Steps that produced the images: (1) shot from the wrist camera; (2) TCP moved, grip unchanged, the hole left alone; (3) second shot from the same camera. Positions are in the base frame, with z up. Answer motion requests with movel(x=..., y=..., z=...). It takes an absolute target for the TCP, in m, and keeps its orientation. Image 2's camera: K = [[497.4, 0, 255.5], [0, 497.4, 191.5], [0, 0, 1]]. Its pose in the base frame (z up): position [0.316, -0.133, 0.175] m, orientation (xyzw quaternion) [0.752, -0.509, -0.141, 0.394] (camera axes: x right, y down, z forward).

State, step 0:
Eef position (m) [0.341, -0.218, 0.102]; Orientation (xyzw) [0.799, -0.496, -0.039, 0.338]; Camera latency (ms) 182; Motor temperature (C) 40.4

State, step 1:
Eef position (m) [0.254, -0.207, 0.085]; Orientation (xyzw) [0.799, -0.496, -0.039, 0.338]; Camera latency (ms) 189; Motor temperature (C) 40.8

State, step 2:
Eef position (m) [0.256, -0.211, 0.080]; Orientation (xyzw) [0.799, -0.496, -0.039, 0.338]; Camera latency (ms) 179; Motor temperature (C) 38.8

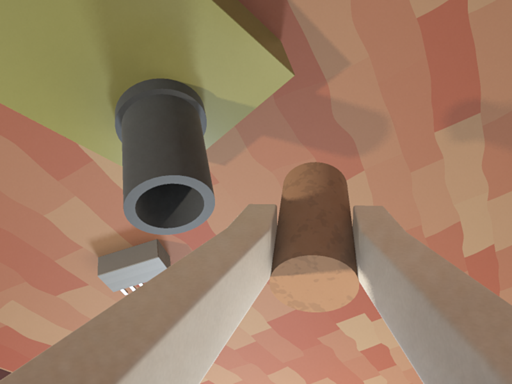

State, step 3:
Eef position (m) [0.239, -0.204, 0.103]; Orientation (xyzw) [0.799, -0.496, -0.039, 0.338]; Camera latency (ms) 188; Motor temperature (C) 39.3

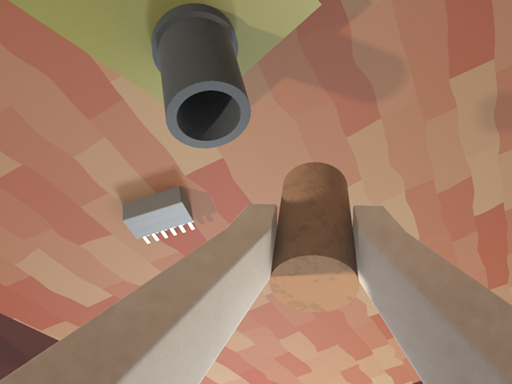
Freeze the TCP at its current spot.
movel(x=0.239, y=-0.204, z=0.103)
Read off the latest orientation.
[0.799, -0.496, -0.039, 0.338]
